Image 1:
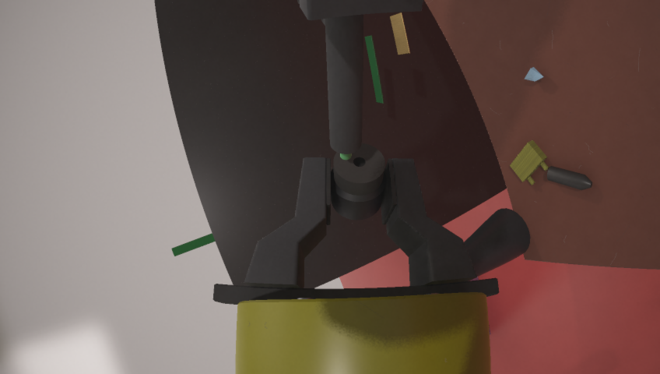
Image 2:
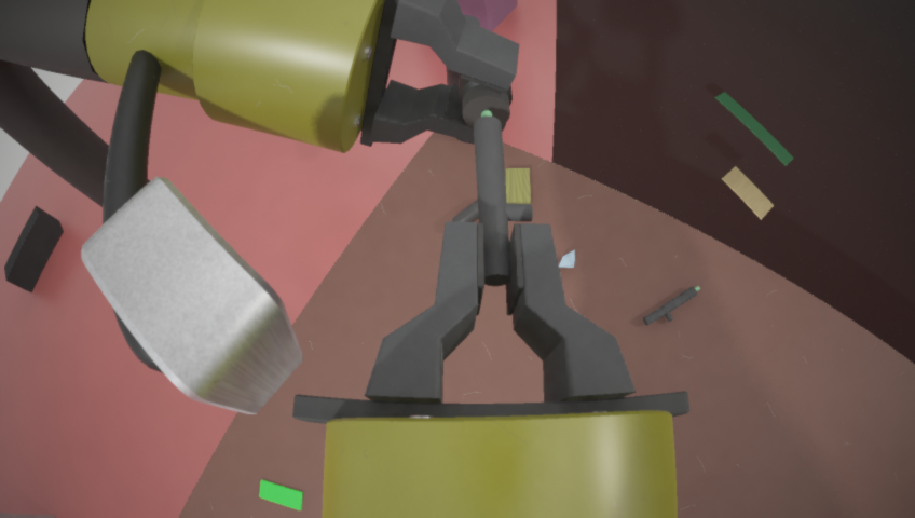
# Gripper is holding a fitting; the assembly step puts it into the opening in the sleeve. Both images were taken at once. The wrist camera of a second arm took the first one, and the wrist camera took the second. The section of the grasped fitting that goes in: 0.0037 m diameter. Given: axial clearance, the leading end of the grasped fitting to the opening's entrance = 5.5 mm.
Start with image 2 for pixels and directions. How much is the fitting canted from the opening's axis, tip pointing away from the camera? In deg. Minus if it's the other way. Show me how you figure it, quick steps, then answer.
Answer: If it were straight, the fitting would be seen about 43° from end-on
It's seen about 42° from end-on
Its tail end leans 43 - 42 = 1° closer to the camera, so its tip points farther from the camera
Final answer: 1

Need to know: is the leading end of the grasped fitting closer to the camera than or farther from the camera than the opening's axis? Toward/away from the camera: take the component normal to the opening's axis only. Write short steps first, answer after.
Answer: Image 2: tip at (486, 114), opening at (486, 114)
Image 1: tip at (345, 155), opening at (359, 161)
Let g be the gap along the axis, d the offset away from image 2's camera, and s the offset to the right in image 2
s ≈ 0.0 mm
In image 2 it looks 0.0 mm out along the axis: 0.68 g + 0.73 d = 0.0
In image 1 it looks -4.5 mm across the axis (right is positive): 0.88 d - 0.48 s = -4.5
Solving: g = 5.5 mm, d = -5.1 mm
Final answer: Closer
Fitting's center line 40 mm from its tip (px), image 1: (344, 41)
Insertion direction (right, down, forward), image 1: [0.03, 0.57, 0.82]
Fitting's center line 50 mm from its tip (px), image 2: (494, 235)
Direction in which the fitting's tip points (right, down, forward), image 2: [0.00, -0.89, 0.46]
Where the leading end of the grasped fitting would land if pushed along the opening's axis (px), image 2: (485, 103)
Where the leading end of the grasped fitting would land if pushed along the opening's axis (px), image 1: (345, 166)
